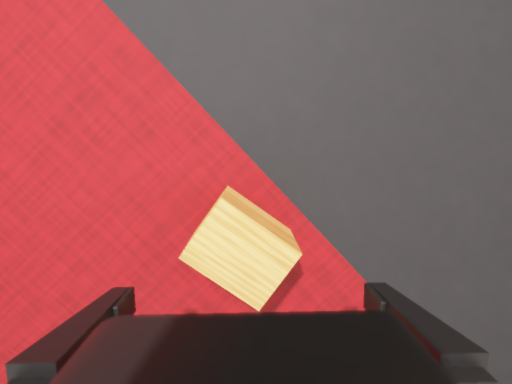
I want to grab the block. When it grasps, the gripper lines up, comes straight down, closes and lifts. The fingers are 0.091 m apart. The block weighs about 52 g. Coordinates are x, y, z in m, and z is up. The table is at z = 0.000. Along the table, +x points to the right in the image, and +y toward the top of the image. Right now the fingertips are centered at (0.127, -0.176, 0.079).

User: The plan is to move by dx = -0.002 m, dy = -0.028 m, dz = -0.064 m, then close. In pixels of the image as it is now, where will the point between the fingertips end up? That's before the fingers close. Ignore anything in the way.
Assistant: (246, 289)

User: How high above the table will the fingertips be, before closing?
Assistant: 0.015 m

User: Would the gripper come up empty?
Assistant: Yes

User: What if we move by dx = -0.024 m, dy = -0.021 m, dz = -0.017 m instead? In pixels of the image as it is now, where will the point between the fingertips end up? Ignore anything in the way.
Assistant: (198, 323)

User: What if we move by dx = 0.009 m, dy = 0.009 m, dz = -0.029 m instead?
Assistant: (268, 251)

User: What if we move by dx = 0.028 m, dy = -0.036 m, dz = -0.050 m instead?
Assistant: (298, 312)

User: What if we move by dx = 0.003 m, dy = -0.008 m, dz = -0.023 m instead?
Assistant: (256, 289)

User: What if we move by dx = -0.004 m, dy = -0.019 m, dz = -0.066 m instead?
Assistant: (243, 275)

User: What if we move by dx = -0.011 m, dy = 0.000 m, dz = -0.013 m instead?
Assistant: (226, 282)
